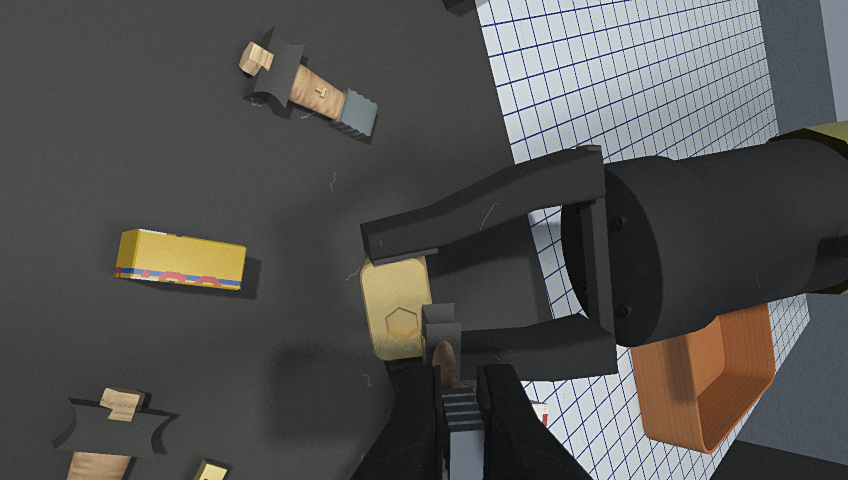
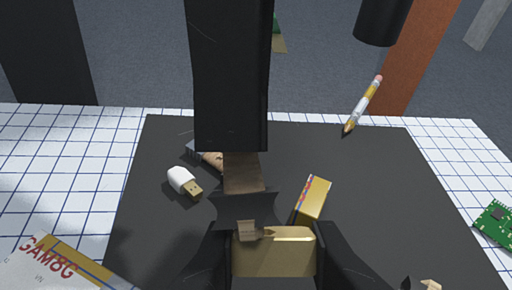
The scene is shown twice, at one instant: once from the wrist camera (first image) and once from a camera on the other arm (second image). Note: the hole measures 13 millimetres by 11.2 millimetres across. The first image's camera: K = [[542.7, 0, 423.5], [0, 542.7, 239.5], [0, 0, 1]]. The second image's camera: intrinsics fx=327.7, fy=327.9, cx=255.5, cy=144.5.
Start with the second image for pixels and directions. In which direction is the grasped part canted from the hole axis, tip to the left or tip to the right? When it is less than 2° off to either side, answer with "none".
right
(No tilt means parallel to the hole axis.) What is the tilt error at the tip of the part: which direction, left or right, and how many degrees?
Right, 7°
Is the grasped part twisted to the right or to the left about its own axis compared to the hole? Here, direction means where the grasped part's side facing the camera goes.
left
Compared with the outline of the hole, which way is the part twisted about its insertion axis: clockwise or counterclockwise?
It's twisted clockwise.
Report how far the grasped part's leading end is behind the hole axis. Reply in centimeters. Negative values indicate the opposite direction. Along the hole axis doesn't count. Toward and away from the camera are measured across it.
-1.11
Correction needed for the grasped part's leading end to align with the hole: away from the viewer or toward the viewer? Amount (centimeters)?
1.11 cm away
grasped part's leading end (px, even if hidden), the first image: (435,335)
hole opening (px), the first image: (402,324)
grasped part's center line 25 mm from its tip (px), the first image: (446,376)
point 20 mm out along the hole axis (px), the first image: (398,348)
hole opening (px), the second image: (262,232)
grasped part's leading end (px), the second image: (249,236)
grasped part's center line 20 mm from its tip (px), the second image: (244,189)
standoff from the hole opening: 0.11 cm
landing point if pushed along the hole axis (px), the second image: (249,238)
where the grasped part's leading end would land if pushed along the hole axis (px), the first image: (435,334)
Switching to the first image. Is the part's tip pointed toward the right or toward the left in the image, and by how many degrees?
Toward the left, 7°
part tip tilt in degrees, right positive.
-7
